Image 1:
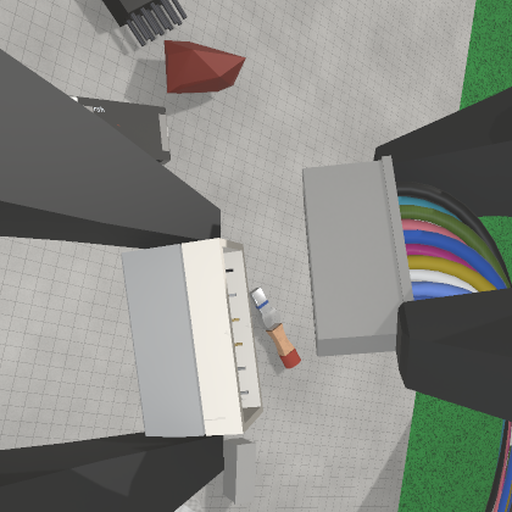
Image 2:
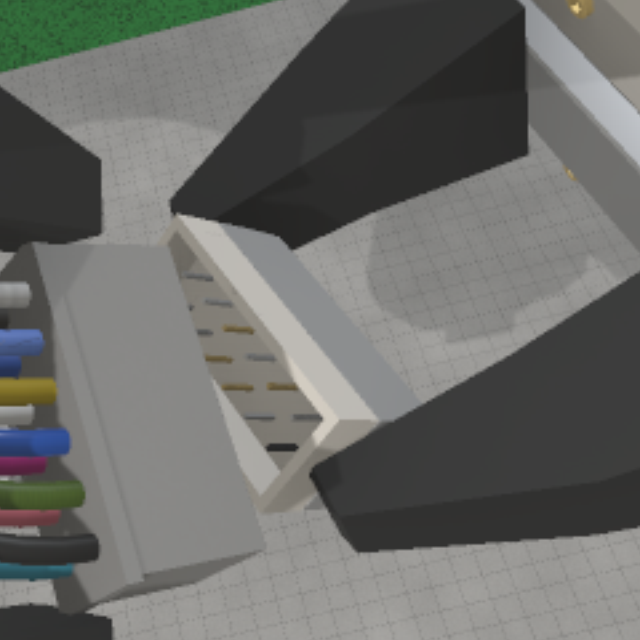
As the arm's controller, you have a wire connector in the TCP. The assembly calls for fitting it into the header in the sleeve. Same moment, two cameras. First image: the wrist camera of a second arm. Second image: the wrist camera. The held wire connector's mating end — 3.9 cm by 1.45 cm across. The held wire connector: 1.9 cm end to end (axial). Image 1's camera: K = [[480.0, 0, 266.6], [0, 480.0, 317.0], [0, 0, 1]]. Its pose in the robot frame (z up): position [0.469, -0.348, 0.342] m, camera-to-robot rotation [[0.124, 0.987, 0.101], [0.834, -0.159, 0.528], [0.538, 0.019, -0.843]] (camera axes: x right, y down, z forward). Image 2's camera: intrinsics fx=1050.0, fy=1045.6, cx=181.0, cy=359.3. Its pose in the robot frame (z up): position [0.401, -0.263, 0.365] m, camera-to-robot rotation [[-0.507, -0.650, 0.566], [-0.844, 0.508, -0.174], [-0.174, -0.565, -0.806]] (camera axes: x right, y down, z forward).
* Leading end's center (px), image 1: (309, 263)
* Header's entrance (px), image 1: (243, 332)
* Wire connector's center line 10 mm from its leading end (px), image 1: (355, 259)
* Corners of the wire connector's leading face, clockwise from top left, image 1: (301, 168), (316, 339), (316, 356), (303, 203)
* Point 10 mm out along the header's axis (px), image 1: (284, 328)
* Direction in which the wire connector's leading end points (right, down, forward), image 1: [-0.99, 0.08, 0.08]
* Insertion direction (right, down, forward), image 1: [-0.97, 0.10, 0.24]
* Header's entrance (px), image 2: (216, 356)
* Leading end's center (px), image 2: (184, 413)
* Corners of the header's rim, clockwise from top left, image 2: (176, 229), (324, 419), (260, 496), (127, 304)
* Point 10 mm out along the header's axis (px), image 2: (166, 352)
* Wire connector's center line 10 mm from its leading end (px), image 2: (116, 419)
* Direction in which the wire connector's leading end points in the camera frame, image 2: [0.80, -0.05, 0.60]
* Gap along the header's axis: 17.8 mm
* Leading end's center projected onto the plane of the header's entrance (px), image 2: (277, 415)
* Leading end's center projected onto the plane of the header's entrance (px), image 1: (232, 273)
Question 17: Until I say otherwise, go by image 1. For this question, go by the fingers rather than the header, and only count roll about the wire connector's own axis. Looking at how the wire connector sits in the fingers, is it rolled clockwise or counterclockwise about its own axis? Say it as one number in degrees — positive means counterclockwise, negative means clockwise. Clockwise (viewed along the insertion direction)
21
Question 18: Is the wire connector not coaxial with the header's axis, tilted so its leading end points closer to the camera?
Yes
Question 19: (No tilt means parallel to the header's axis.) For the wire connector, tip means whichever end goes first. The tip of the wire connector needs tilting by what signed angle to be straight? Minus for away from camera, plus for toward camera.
-10°
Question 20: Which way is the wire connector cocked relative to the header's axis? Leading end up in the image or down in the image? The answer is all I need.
Up
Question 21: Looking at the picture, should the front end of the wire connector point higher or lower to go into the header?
lower
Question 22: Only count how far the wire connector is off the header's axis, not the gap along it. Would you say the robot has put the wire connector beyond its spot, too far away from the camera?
No
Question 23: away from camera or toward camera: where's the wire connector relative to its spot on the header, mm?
toward camera, 2.5 mm
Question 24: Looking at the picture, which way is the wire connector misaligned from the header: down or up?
Up
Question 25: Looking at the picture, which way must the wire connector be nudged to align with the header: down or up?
Down
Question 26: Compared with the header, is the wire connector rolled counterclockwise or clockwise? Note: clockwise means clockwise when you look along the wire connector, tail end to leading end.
Clockwise
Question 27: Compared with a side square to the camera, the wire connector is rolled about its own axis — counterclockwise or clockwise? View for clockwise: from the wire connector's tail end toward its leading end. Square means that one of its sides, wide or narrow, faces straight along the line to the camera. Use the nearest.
Clockwise
